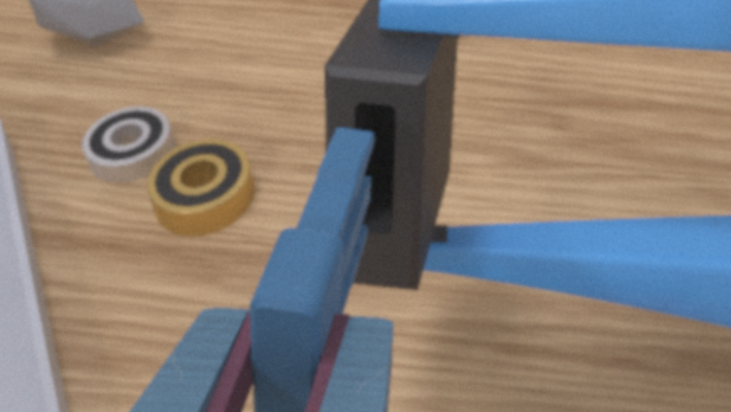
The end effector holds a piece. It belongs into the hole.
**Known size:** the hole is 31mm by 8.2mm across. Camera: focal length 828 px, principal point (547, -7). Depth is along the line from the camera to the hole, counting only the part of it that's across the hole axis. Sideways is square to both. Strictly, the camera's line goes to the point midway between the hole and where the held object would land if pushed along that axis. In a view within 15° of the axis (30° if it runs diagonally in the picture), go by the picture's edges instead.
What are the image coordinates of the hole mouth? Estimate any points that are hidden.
(374, 170)
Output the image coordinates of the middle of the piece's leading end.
(352, 183)
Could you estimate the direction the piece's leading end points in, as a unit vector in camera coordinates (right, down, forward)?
[0.04, -0.51, 0.86]
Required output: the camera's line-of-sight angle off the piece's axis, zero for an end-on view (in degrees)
45.8
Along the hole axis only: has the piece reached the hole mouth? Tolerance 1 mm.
no
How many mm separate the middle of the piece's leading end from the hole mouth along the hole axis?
11 mm
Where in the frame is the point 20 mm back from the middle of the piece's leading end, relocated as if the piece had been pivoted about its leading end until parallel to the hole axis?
(321, 253)
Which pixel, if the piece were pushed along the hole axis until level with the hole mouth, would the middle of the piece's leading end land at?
(367, 150)
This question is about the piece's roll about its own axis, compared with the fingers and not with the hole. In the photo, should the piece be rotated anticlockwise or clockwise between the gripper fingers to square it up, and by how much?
It should be rotated 4.0° anticlockwise between the fingers.
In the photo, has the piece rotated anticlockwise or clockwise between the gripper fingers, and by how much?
It has rotated 4.0° clockwise between the fingers.
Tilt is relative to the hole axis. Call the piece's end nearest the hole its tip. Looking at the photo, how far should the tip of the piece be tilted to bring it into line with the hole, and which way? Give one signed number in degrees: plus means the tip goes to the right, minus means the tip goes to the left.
3.6°
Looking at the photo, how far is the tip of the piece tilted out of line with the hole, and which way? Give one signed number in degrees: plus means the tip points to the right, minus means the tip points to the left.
-3.6°
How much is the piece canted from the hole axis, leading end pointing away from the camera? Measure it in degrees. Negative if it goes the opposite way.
-8.3
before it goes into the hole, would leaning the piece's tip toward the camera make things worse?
yes
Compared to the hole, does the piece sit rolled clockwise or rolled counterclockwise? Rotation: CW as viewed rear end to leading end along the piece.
clockwise
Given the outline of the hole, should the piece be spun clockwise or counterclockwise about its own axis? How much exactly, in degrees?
4.1° counterclockwise
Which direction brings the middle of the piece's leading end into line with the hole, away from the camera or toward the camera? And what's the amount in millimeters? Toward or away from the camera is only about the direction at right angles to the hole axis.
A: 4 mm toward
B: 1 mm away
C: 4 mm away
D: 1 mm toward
C
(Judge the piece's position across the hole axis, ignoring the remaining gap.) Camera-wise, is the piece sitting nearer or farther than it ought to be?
nearer
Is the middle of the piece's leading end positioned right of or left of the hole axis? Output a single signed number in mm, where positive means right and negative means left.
-3
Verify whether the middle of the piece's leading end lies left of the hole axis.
yes
